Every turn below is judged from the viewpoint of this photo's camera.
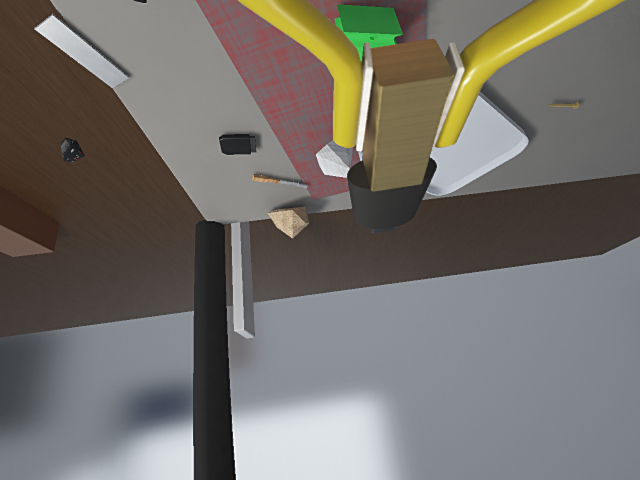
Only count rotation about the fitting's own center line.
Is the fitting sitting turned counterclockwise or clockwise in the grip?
counterclockwise
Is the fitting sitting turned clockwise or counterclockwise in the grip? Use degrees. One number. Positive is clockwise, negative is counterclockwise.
-8
